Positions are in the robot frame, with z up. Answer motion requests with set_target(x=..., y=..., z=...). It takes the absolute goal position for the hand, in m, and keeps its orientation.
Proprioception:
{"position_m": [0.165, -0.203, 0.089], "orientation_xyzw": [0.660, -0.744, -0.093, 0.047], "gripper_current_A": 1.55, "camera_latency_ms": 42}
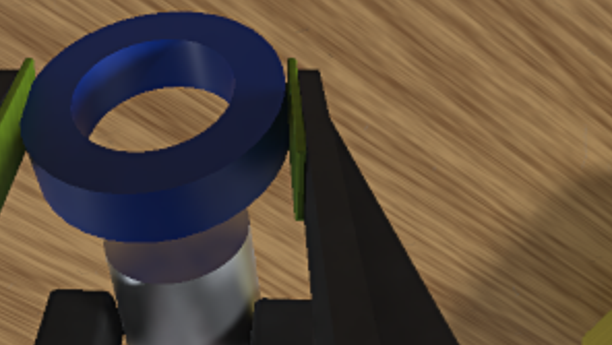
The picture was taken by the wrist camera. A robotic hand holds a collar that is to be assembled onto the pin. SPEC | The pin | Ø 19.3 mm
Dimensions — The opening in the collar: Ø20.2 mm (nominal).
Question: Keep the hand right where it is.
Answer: set_target(x=0.165, y=-0.203, z=0.089)
